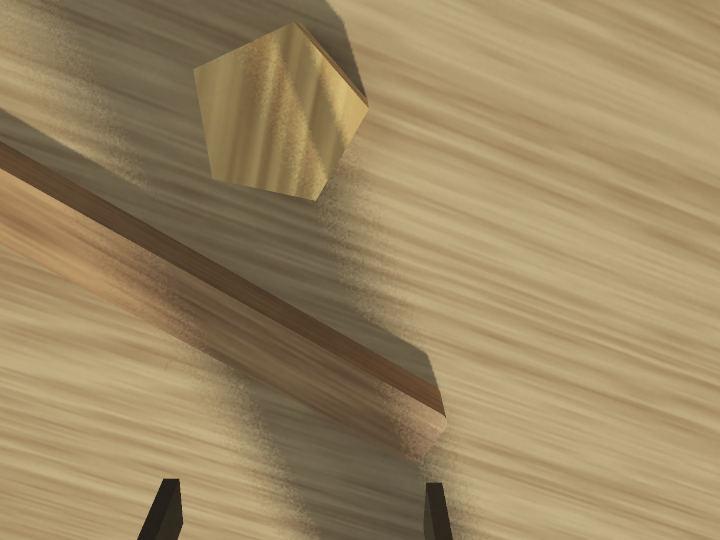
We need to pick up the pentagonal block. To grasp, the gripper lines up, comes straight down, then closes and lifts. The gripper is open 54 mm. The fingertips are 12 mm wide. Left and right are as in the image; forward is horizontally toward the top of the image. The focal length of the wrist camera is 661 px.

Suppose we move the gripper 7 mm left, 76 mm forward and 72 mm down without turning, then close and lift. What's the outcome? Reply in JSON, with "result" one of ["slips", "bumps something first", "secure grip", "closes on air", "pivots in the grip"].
{"result": "secure grip"}
